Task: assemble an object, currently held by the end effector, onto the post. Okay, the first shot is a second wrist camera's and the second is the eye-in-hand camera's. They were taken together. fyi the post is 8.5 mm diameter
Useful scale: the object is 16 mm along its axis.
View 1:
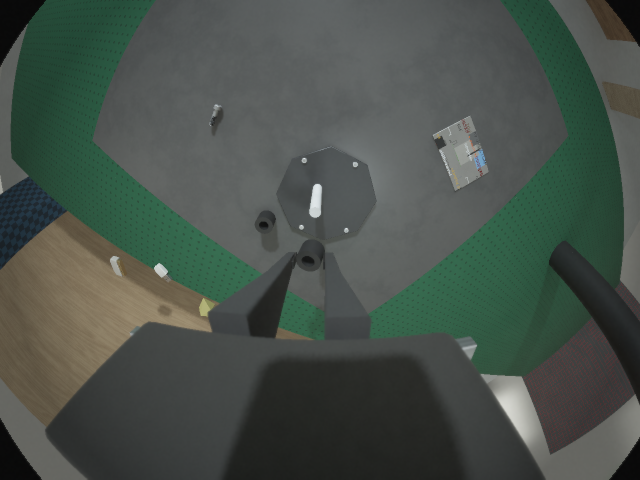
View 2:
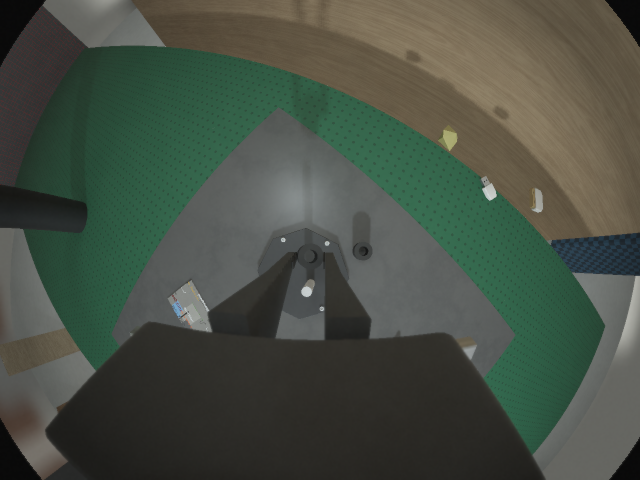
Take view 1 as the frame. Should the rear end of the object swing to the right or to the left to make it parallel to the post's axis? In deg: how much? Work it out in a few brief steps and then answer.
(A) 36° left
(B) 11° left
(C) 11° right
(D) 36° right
Leading end at (313, 249)
10 mm back along its center line: (310, 256)
If it were straight, that would be at (312, 256)
The difference has a component of 2.5 px to the left
At about 1.34 px/mm, that's 2.5 / 1.34 = 1.9 mm
Its rear end leans asin(1.9 / 10) = 11° that way, so its leading end points to the right
So: C
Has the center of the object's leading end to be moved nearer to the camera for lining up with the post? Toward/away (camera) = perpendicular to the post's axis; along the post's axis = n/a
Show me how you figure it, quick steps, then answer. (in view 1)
Leading end at (313, 249), post at (315, 212)
Gap along the axis ≈ 5.1 mm
Pushed straight on, it lands at (313, 245)
Its miss has a component of 33.4 px further from the camera
Scale that way ≈ 1.14 px/mm
Offset = 33.4 / 1.14 = 29.3 mm
So: yes
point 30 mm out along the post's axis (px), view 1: (313, 233)
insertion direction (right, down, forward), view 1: [0.00, -0.54, 0.84]
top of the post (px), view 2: (306, 291)
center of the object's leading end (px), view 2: (308, 256)
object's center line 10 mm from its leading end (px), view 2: (310, 256)
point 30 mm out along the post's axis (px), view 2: (303, 299)
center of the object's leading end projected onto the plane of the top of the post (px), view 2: (308, 255)
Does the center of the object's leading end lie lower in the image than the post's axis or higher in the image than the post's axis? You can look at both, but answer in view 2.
higher
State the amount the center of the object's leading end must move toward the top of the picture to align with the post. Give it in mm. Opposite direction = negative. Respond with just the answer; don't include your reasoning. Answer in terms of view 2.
-29.3
